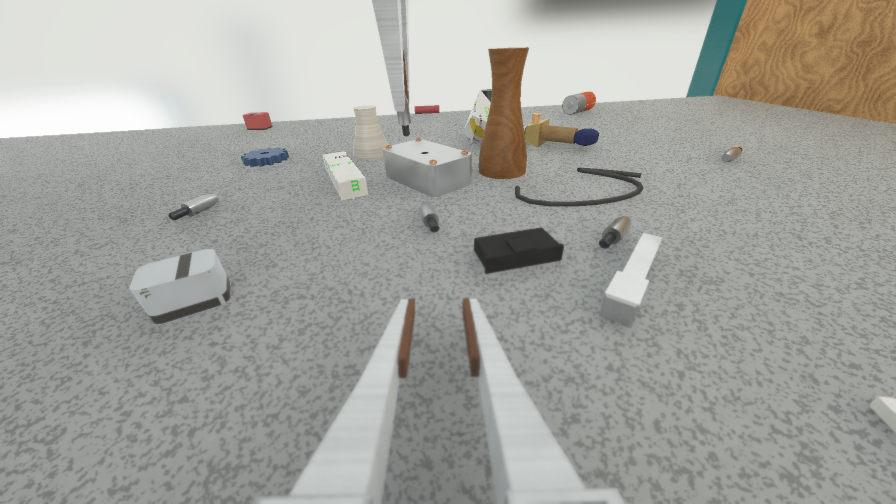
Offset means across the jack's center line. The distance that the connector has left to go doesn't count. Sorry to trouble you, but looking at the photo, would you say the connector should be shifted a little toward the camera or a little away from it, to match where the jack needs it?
toward
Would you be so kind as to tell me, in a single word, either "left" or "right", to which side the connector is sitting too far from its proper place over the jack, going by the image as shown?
left
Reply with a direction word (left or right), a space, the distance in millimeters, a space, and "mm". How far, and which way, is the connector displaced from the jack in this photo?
left 13 mm
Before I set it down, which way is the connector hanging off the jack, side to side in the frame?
Left
